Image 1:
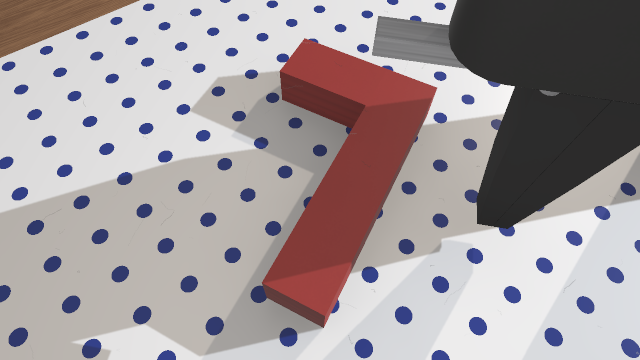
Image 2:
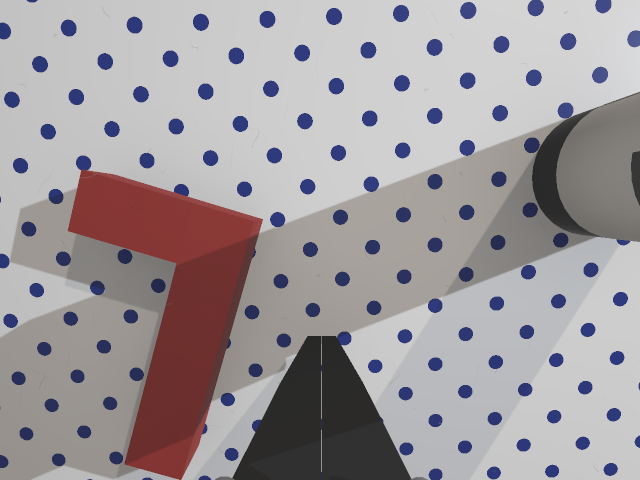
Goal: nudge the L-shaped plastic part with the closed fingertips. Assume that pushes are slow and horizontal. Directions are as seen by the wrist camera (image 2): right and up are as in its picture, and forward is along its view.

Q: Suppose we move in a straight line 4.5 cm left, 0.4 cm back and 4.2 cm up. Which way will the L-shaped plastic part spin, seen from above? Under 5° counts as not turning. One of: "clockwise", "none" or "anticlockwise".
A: anticlockwise

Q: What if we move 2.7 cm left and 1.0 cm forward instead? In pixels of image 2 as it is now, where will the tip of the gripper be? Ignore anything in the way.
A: [262, 340]
